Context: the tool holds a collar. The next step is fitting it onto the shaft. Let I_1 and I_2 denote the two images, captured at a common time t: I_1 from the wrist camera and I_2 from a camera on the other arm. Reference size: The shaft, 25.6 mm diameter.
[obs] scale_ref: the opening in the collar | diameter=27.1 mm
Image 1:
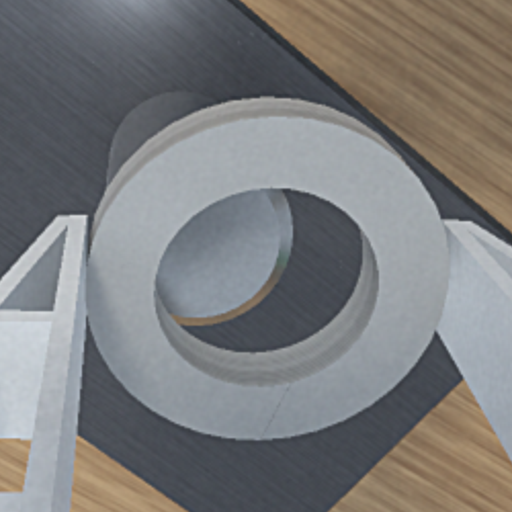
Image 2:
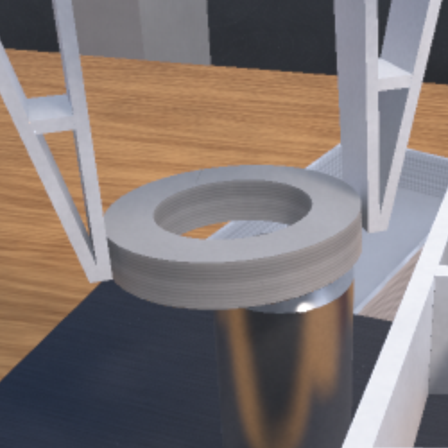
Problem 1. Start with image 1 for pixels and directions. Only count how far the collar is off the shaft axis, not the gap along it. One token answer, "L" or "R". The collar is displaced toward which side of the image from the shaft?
R

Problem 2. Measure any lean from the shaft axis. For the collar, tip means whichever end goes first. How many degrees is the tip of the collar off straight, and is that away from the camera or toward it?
6.8°, toward the camera

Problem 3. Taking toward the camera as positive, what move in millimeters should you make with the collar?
4 mm

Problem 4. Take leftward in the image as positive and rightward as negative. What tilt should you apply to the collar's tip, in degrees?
2.2°

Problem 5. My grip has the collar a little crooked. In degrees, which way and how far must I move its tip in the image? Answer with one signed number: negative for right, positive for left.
2.2°

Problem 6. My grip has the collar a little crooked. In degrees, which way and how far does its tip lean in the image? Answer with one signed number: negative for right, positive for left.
-2.2°
